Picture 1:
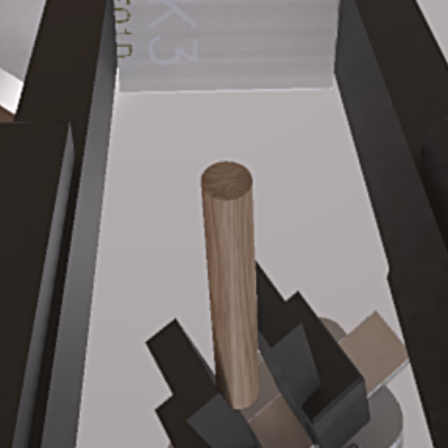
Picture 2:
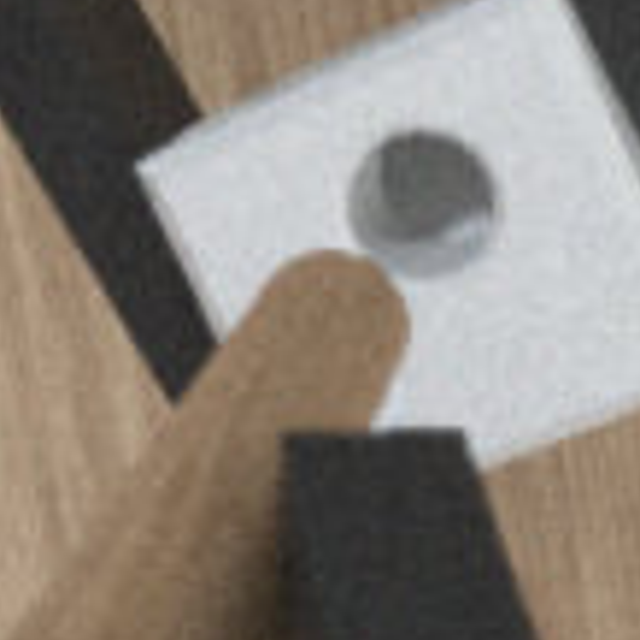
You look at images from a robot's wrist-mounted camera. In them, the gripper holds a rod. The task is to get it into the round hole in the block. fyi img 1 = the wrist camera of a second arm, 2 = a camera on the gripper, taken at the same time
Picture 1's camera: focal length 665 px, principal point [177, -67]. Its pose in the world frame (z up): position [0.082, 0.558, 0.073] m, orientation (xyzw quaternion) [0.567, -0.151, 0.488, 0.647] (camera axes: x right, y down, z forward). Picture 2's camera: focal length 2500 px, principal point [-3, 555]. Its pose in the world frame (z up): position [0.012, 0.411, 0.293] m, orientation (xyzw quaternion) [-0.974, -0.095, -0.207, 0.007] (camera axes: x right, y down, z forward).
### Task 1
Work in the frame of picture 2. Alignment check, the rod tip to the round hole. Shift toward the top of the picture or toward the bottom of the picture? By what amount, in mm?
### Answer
1 mm up
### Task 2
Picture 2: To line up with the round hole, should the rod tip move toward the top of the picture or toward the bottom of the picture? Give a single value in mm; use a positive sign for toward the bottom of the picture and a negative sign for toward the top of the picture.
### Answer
-1
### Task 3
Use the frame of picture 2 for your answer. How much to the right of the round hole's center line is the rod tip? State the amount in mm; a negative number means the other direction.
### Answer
0
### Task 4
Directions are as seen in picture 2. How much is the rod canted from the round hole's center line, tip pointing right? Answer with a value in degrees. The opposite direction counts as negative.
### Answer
-4
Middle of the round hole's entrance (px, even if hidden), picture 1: [231, 58]
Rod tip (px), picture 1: [226, 180]
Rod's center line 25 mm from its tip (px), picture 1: [231, 266]
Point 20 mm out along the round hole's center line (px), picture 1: [230, 145]
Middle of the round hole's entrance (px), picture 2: [417, 209]
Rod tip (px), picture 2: [330, 327]
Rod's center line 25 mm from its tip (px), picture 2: [261, 445]
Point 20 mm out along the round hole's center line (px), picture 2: [360, 272]
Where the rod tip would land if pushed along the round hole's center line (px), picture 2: [418, 226]
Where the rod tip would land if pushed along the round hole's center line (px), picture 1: [228, 54]
